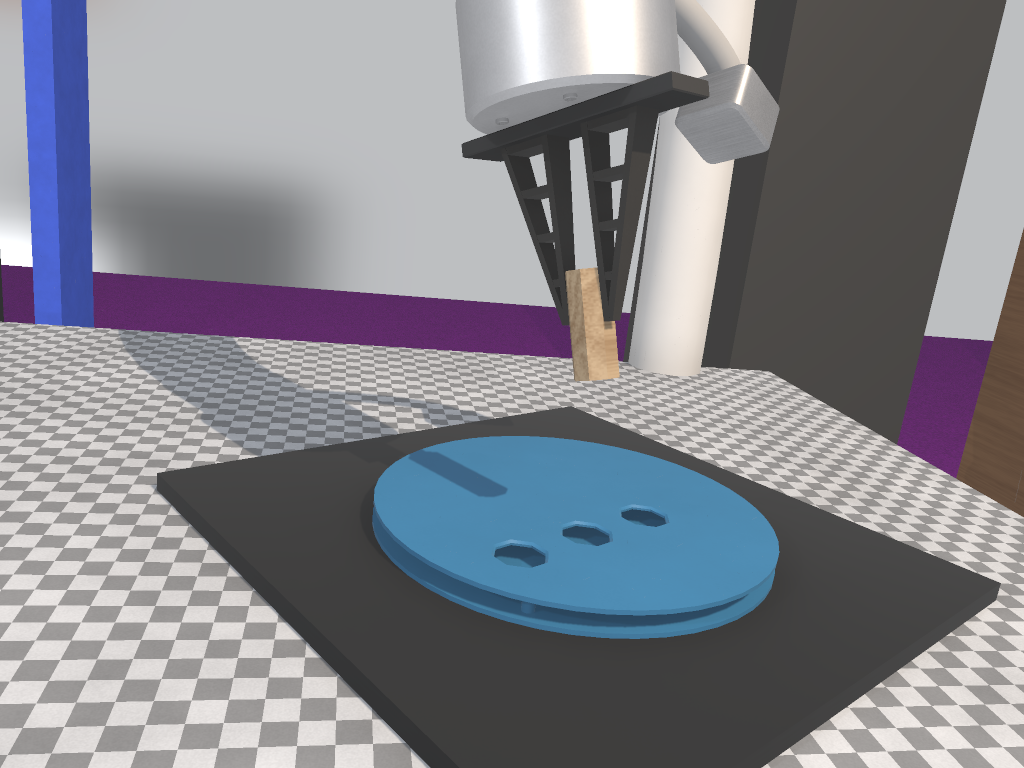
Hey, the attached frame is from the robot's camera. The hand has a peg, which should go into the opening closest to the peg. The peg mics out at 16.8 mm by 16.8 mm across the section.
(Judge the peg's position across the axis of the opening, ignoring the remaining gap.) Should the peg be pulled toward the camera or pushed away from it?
pushed
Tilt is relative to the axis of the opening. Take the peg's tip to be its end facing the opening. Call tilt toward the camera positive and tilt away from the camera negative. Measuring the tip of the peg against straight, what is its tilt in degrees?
+11°
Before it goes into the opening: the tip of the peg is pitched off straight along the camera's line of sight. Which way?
Toward the lens
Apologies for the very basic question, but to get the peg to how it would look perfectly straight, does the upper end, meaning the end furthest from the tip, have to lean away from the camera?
No
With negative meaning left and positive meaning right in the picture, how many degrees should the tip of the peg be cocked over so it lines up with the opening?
-13°
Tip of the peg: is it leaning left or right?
Right.
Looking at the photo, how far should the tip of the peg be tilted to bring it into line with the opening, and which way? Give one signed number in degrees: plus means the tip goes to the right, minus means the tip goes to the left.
-13°
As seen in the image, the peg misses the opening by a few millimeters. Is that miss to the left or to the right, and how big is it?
To the left, 5 mm
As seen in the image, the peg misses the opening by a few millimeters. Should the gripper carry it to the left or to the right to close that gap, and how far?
To the right, 5 mm
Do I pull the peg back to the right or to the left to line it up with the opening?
right
